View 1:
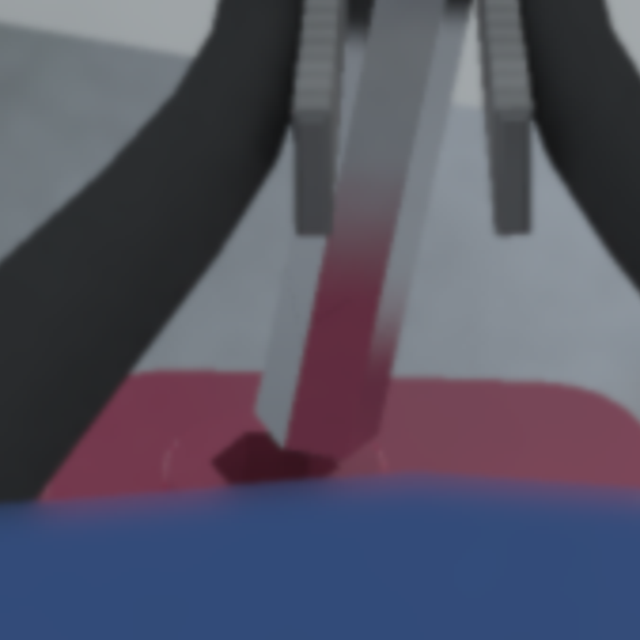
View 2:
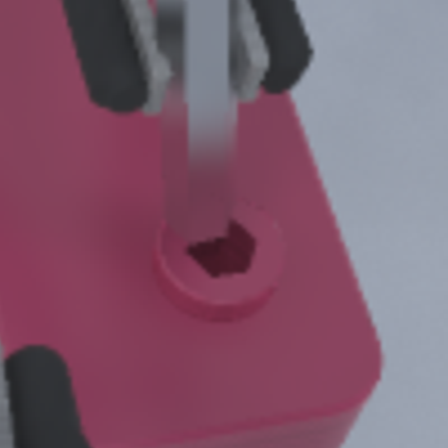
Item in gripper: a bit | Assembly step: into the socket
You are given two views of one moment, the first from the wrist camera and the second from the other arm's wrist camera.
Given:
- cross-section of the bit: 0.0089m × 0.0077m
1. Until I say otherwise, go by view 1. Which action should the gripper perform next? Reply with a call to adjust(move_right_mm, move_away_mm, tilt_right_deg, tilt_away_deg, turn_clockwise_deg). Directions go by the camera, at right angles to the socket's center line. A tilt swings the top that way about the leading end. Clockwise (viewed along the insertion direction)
adjust(-2.8, 2.6, -9, 0, 0)
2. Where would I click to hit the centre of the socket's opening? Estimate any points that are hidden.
(274, 463)
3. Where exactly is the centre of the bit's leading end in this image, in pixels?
(315, 430)
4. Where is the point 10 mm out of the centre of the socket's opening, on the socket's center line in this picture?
(277, 339)
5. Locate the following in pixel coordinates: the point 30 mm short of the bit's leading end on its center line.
(397, 41)
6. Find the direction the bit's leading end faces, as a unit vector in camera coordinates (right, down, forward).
[-0.19, 0.95, 0.25]
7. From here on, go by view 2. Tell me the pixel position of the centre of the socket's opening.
(221, 246)
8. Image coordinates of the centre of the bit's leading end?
(199, 216)
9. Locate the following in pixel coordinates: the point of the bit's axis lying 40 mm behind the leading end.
(197, 37)
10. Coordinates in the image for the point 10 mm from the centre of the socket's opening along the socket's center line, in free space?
(234, 206)
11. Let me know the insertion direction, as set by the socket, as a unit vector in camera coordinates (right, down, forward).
[-0.01, 0.50, 0.87]
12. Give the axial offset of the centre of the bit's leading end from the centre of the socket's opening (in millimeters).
4.4 mm
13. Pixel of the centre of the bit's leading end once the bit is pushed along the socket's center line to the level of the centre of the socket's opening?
(194, 233)
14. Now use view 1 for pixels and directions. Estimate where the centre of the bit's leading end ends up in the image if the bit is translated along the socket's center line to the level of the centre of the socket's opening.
(313, 484)
